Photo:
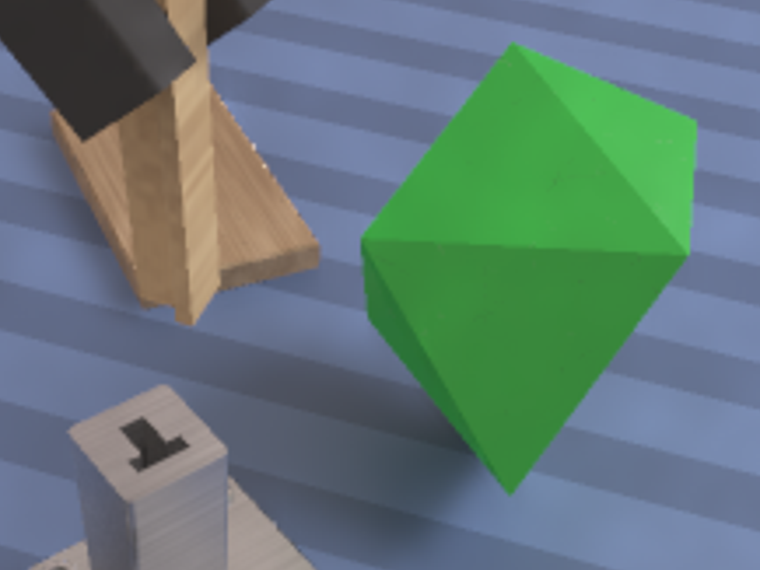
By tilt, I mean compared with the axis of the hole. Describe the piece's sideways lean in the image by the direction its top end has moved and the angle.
Left, 2°
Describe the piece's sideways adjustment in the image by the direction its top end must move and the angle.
Right, 2°
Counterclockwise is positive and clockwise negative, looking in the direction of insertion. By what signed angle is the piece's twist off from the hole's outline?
+32°
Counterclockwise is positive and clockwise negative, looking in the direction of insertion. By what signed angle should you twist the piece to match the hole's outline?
-32°
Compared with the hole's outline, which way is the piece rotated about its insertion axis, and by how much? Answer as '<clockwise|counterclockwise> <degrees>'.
counterclockwise 32
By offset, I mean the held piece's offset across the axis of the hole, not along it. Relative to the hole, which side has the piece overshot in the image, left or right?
Right
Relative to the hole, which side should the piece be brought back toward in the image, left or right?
Left
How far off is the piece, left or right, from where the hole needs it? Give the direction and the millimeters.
4.3 mm right
